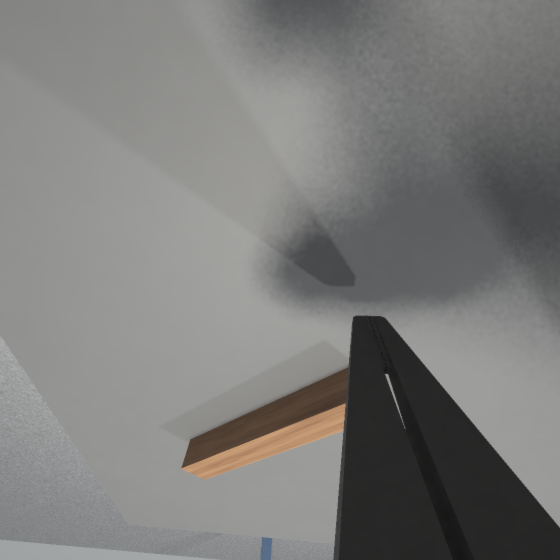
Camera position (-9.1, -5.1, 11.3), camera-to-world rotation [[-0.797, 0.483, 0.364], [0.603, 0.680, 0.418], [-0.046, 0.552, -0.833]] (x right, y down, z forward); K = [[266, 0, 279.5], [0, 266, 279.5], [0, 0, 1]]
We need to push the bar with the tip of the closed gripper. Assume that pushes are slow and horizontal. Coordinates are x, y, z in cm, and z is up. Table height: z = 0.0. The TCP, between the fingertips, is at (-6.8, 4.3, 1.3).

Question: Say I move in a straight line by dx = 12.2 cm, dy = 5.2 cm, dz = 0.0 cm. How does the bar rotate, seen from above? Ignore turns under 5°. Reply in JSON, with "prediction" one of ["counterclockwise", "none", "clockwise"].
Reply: {"prediction": "none"}
